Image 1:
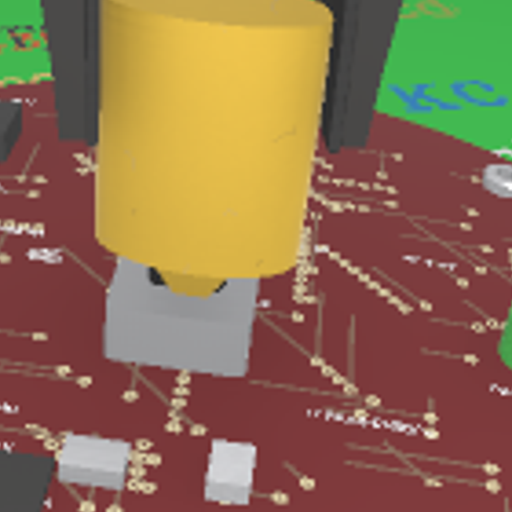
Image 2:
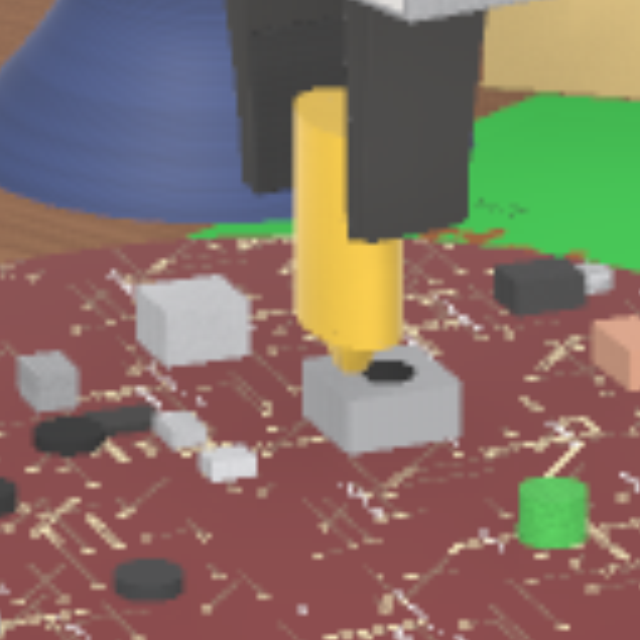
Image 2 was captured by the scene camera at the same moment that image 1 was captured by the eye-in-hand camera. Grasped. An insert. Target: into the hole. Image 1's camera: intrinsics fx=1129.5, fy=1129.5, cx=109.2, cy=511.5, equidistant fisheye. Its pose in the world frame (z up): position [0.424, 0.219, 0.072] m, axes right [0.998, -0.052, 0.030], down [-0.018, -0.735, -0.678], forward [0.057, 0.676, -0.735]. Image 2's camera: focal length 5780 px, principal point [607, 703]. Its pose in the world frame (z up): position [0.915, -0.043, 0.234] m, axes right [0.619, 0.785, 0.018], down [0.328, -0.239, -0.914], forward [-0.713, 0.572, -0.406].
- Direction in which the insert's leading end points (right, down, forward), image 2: [-0.02, 0.91, 0.41]
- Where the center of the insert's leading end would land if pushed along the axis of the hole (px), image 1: [190, 301]
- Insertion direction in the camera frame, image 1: [-0.03, 0.68, 0.73]
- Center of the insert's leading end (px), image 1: [191, 288]
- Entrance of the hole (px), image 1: [187, 275]

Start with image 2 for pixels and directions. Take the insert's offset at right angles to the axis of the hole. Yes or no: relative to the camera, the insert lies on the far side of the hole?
No

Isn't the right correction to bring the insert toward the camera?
No
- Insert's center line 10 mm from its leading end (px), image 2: [348, 279]
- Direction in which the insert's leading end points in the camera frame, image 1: [-0.03, 0.68, 0.73]

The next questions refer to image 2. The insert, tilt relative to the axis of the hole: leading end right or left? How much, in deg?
0°

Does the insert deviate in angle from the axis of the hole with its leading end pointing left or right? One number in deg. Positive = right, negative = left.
0
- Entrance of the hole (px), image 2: [381, 372]

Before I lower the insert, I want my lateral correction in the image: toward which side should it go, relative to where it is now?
The right.

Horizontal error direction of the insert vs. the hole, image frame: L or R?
L
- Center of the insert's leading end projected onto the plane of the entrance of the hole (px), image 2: [348, 379]
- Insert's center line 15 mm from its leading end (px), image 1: [204, 147]
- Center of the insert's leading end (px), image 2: [348, 367]

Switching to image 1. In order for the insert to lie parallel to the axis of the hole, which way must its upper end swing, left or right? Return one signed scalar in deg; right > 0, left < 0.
0
